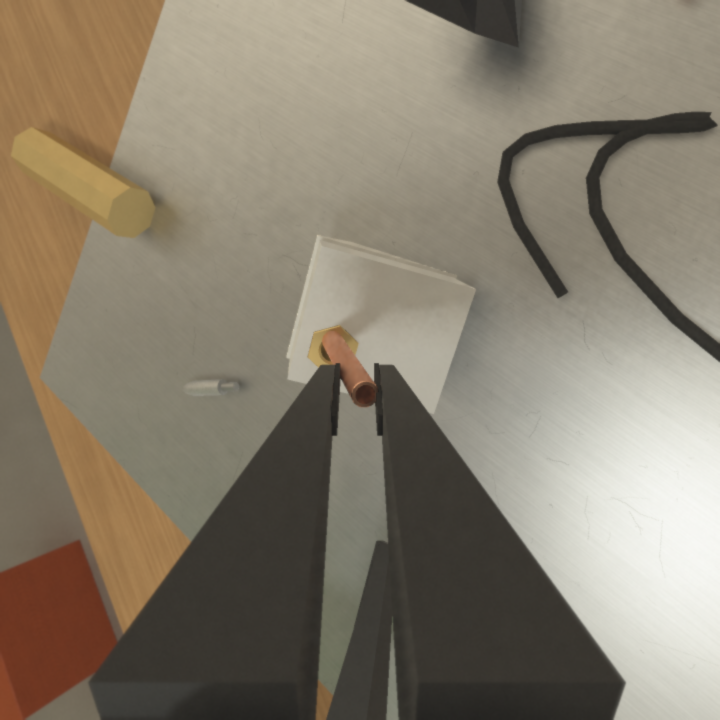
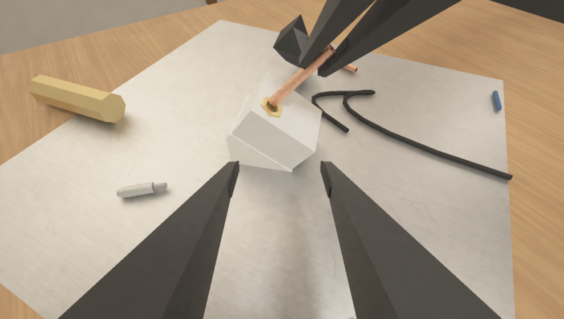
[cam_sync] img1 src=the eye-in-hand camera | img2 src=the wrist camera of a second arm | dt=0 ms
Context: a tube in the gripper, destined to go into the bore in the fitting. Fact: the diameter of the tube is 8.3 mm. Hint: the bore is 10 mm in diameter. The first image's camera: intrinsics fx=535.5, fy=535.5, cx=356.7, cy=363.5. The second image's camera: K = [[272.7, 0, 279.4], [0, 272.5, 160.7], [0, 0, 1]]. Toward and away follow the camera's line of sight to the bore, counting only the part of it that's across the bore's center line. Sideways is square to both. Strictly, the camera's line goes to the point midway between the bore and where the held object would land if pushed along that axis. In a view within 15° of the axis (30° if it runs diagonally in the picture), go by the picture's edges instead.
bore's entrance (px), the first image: (333, 350)
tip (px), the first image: (332, 340)
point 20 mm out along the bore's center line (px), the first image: (335, 364)
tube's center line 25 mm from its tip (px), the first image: (342, 357)
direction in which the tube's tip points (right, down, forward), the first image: [-0.19, -0.28, 0.94]
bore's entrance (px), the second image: (272, 106)
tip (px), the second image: (272, 102)
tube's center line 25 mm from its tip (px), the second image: (292, 84)
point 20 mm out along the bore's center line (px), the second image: (286, 91)
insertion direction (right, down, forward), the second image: [-0.55, 0.45, 0.71]
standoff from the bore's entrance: 1 mm
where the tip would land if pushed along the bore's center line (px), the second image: (272, 102)
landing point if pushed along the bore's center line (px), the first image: (332, 340)

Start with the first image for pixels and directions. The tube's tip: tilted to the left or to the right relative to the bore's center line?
left

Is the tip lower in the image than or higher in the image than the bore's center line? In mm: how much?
4 mm higher

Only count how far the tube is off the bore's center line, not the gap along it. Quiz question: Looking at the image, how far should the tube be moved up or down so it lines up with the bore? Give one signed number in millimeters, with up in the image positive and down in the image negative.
-4 mm

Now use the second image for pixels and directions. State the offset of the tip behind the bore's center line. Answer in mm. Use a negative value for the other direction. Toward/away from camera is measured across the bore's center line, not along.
4

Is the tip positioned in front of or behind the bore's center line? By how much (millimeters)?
4 mm behind
